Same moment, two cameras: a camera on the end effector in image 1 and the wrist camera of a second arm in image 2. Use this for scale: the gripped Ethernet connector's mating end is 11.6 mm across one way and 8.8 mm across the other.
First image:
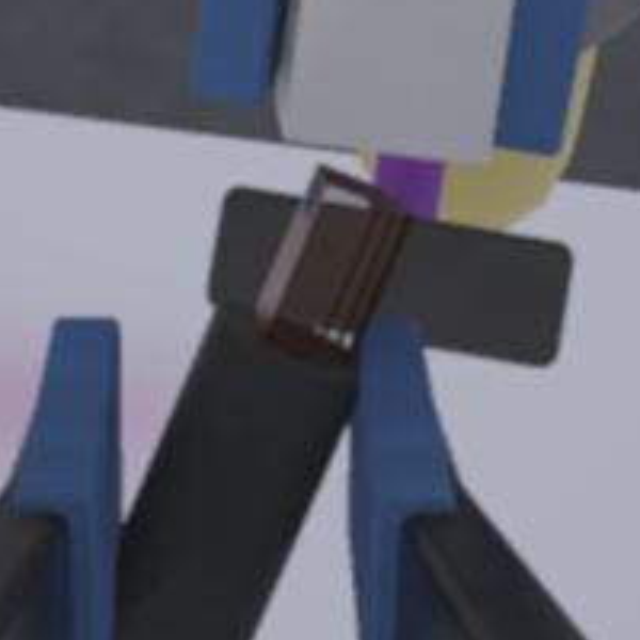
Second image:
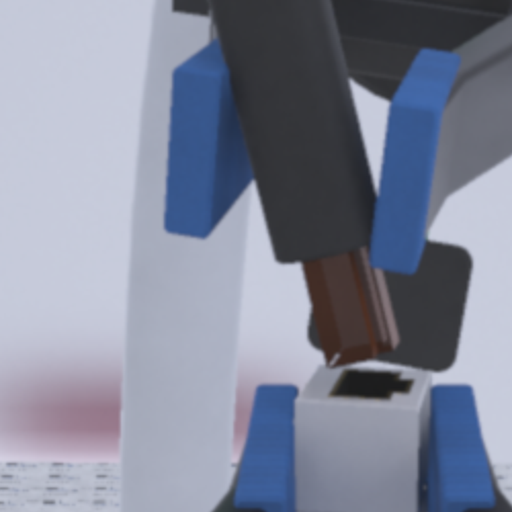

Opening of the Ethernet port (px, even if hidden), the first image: [376, 135]
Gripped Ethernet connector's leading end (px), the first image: [357, 186]
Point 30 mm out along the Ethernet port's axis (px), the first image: [328, 465]
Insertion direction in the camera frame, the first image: [0.13, -0.98, -0.17]
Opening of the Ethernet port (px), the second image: [366, 384]
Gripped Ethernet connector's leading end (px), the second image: [358, 354]
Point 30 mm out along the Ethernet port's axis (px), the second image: [370, 172]
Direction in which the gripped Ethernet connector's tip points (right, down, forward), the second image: [0.24, 0.96, 0.17]
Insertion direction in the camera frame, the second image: [-0.02, 0.97, 0.23]
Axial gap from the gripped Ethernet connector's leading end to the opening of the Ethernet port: 5.6 mm
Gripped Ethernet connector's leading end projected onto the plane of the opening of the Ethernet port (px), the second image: [357, 393]
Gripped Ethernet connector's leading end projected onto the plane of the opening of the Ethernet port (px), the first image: [366, 125]
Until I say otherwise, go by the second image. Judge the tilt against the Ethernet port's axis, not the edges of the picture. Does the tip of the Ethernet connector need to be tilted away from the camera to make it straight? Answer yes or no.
yes
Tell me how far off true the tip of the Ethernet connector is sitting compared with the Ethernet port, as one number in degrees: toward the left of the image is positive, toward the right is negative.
-15°
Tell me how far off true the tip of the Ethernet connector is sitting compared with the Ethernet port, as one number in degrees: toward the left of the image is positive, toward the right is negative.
-15°
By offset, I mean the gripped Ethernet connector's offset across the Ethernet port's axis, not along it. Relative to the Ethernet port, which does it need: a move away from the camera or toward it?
away
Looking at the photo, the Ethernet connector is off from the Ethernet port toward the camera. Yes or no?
Yes
